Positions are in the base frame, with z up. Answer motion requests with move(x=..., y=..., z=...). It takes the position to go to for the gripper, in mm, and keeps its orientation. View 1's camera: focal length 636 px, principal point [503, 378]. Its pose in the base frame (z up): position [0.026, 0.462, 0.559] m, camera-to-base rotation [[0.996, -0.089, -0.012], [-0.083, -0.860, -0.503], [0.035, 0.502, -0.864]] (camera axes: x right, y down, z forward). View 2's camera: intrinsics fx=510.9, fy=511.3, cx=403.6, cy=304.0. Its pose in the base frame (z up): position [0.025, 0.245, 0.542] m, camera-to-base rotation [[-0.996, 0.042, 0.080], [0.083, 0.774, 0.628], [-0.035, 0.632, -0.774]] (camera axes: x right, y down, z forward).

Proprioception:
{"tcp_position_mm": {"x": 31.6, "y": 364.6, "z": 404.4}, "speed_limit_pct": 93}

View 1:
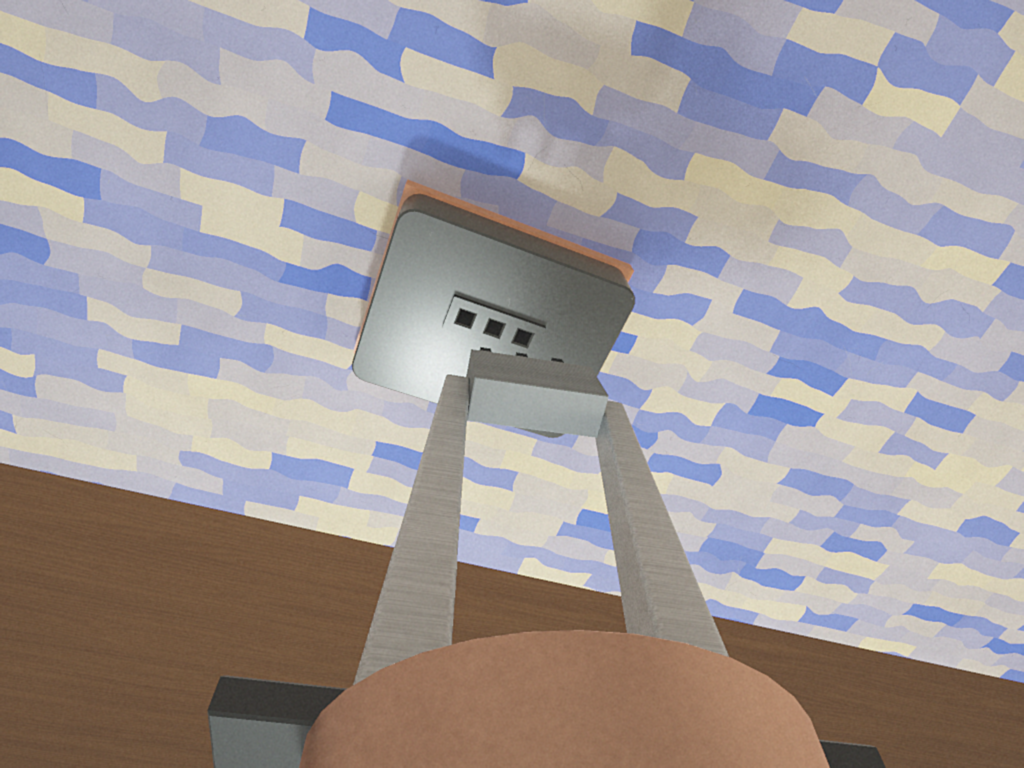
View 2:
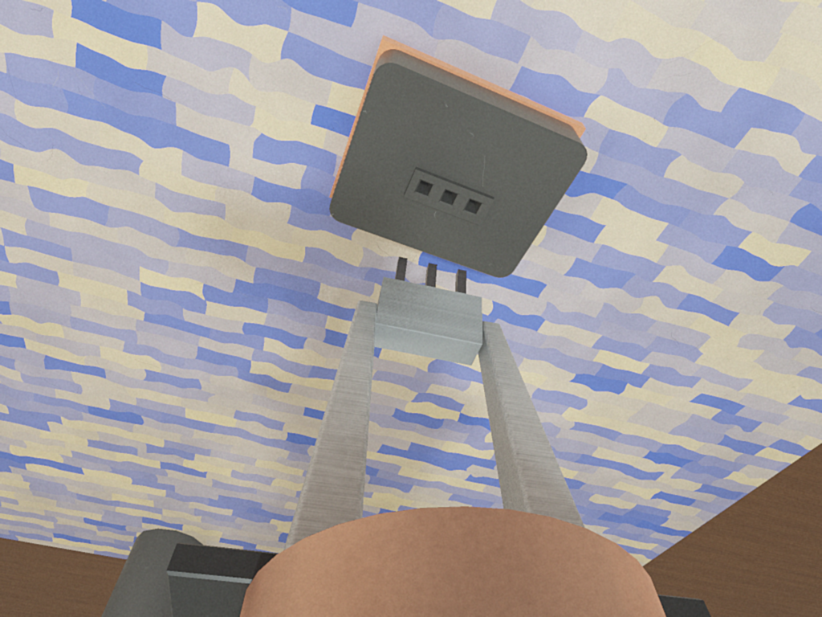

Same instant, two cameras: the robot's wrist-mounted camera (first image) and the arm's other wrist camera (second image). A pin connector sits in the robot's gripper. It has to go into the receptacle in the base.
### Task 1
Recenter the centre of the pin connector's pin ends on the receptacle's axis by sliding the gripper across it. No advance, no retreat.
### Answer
move(x=23.2, y=356.4, z=404.4)
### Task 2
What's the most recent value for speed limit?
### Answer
93%
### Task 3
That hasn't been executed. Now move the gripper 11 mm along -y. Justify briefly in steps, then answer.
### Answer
Now at {"x": 31.6, "y": 364.6, "z": 404.4}
Move by {"x": 0.0, "y": -11.0, "z": 0.0}
x: 31.6 + 0.0 = 31.6
y: 364.6 - 11.0 = 353.6
z: 404.4 + 0.0 = 404.4
So: move(x=31.6, y=353.6, z=404.4)
